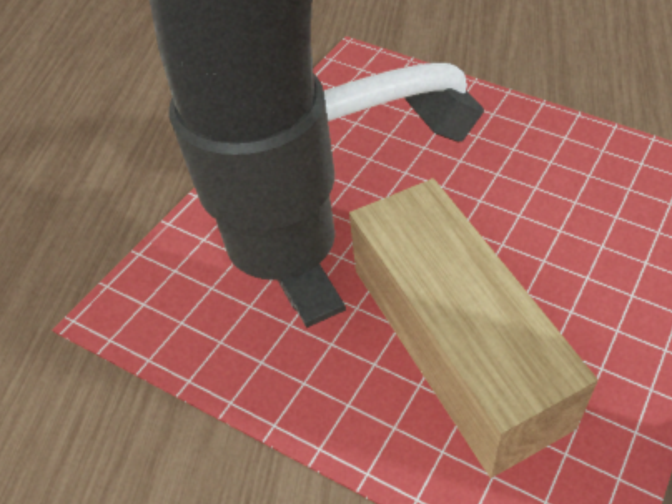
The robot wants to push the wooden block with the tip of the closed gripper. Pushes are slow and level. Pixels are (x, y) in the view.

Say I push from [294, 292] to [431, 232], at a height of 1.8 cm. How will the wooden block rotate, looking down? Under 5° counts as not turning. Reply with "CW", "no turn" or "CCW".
CW
